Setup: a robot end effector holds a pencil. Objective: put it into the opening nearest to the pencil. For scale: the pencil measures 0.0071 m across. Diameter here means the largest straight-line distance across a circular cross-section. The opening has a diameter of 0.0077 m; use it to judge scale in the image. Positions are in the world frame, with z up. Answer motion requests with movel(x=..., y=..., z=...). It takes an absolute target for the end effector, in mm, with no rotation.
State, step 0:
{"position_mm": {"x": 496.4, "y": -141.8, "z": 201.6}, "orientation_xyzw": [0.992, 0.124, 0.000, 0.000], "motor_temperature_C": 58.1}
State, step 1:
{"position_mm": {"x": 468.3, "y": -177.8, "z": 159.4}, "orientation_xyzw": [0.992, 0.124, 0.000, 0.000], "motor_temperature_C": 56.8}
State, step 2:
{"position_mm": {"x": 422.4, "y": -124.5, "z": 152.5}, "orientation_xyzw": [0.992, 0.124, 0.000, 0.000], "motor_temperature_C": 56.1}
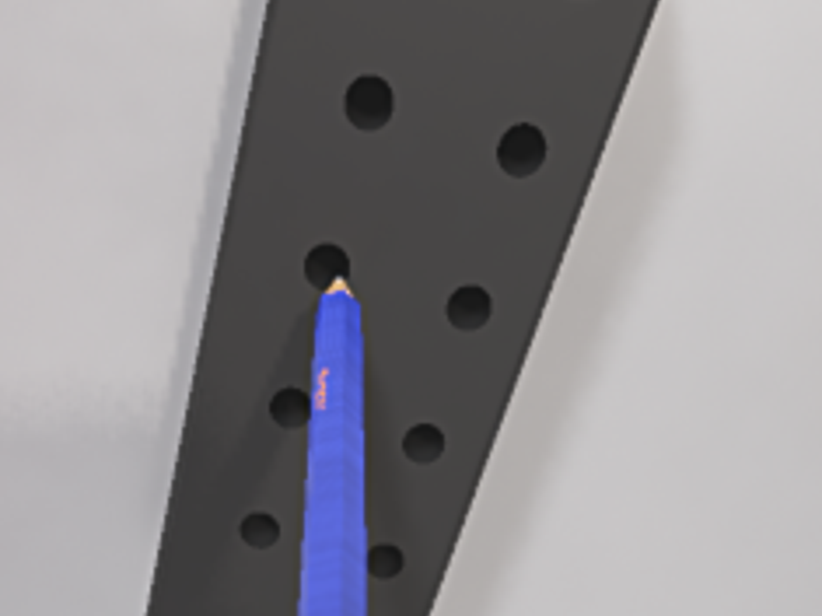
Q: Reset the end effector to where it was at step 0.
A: movel(x=496.4, y=-141.8, z=201.6)
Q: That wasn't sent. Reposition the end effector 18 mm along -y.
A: movel(x=422.4, y=-142.5, z=152.5)
